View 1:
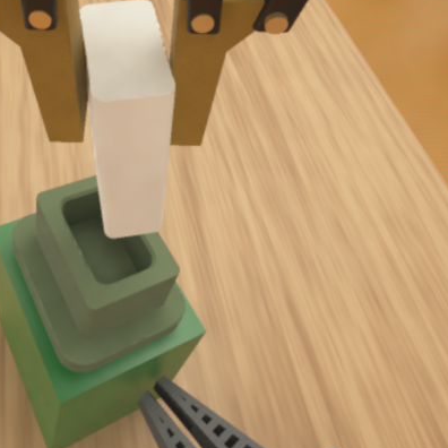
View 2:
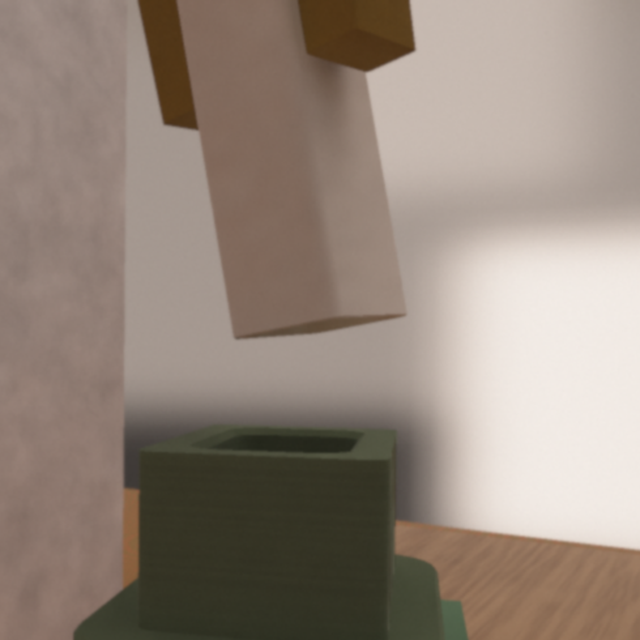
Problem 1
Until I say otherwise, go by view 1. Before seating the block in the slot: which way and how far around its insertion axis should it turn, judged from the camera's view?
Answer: counterclockwise 18°

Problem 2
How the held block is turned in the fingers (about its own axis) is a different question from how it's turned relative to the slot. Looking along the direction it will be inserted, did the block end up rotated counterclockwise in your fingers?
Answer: Yes

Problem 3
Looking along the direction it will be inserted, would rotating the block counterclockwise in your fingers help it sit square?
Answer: No

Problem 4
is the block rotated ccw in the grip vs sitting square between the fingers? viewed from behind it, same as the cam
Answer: yes

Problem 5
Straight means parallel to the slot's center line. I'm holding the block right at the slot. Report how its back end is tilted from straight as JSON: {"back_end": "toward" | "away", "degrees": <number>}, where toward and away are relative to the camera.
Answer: {"back_end": "toward", "degrees": 6}

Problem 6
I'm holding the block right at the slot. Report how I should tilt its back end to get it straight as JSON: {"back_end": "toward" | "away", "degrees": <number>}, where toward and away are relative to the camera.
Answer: {"back_end": "away", "degrees": 6}

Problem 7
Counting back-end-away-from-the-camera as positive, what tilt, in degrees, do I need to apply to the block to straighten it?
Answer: 6 degrees

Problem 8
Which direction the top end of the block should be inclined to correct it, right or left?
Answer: It should be inclined to the right.

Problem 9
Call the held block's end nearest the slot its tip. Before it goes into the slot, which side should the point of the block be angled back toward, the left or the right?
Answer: It should be angled back toward the left.

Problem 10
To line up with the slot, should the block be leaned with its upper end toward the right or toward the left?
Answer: Its upper end should be leaned toward the right.

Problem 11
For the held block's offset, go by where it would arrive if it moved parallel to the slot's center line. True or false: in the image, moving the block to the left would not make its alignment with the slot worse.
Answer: True

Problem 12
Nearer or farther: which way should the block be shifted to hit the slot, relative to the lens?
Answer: Nearer

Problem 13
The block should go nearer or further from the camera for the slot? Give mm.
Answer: Nearer, 6 mm.

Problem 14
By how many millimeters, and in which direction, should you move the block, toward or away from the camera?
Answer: 6 mm toward the camera
